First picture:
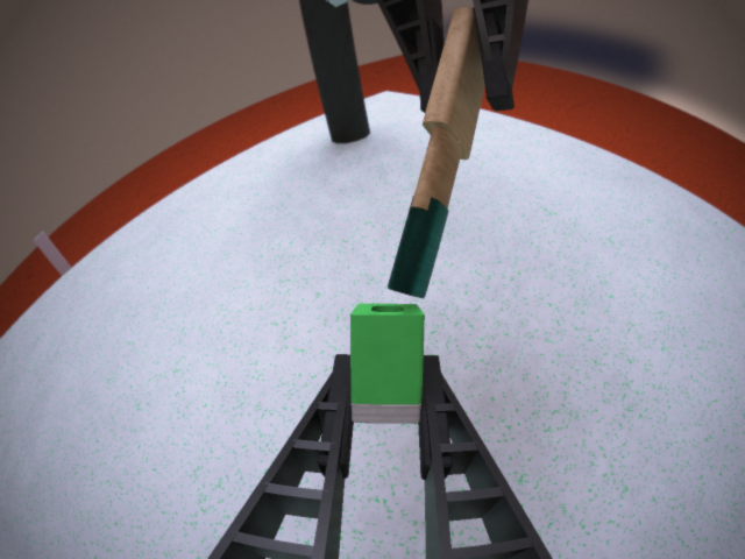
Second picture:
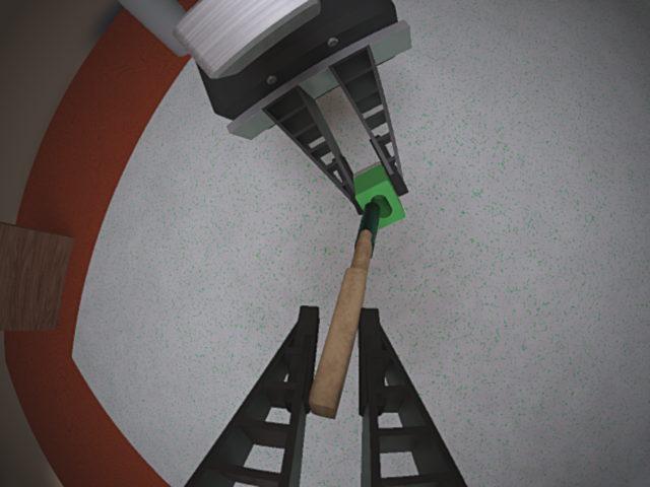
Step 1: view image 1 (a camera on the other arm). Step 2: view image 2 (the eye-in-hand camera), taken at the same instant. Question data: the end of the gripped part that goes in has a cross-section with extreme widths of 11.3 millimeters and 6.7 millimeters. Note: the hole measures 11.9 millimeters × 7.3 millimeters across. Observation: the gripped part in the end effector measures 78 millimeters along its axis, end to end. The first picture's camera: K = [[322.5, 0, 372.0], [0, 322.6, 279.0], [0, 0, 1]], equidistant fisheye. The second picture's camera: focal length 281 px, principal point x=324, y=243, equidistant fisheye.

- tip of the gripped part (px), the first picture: x=406, y=293
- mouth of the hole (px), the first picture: x=387, y=308
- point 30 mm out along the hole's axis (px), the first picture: x=387, y=178
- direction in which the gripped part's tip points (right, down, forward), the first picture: [-0.28, 0.96, 0.02]
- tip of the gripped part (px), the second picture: x=372, y=212
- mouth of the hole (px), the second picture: x=381, y=206
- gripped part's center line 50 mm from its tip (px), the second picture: x=346, y=320
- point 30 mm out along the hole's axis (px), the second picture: x=392, y=250
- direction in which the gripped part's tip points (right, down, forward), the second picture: [0.26, -0.70, 0.67]
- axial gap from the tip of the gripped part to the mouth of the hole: 3.5 mm
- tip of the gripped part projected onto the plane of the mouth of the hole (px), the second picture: x=371, y=208
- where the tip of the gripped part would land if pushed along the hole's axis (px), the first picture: x=405, y=309
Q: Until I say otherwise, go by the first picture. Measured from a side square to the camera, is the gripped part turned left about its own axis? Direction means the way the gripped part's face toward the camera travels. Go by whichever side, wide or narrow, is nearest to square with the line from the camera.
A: yes
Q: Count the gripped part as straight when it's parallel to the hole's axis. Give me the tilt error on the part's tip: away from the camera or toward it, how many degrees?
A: Toward the camera, 3°
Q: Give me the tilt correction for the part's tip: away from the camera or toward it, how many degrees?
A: Away from the camera, 3°
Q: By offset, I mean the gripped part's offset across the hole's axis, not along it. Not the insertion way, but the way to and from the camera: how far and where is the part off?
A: 1.3 mm too close to the camera
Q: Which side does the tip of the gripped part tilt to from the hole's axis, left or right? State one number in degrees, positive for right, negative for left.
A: -16
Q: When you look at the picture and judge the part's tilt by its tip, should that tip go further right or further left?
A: The tip should go further right.
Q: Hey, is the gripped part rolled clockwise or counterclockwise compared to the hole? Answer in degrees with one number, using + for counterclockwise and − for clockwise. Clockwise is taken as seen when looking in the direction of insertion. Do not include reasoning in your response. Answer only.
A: -31
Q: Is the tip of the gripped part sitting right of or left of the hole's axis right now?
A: right
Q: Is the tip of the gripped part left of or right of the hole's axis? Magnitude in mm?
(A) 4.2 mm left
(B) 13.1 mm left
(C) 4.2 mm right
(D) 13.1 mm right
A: C
